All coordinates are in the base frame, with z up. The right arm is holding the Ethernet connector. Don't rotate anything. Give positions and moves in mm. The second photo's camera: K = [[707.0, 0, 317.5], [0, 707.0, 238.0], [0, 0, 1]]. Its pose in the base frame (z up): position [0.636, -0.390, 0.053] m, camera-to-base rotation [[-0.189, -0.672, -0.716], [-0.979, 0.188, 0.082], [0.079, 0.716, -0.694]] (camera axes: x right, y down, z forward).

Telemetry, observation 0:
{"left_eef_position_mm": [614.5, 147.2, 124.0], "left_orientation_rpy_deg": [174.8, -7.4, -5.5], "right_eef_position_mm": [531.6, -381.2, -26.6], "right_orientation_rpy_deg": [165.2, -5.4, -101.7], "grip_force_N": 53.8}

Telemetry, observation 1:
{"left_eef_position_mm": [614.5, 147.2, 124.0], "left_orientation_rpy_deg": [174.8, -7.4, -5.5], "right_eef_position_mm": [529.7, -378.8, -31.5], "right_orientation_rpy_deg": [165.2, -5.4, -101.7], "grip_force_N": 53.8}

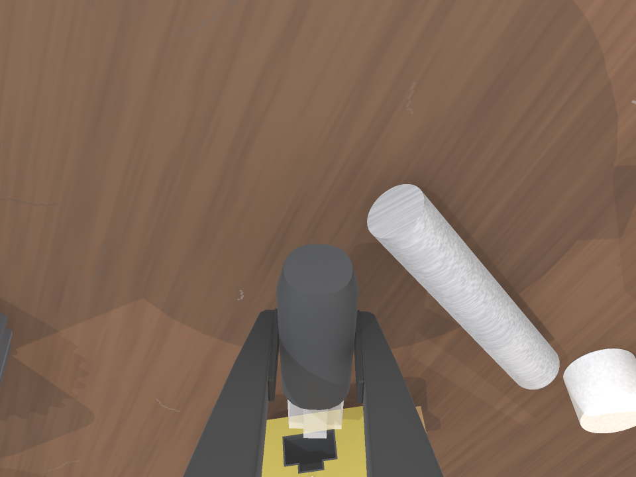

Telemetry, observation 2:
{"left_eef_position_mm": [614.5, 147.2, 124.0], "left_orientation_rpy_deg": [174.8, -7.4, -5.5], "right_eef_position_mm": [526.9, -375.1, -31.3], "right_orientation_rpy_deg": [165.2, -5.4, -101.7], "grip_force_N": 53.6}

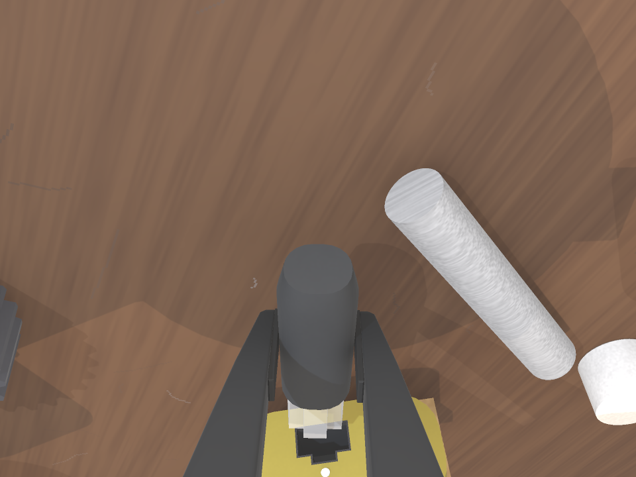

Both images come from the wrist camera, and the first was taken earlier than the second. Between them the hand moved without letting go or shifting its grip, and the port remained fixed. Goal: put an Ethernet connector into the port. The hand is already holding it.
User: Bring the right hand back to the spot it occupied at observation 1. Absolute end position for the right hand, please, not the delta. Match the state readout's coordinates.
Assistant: [529.7, -378.8, -31.5]
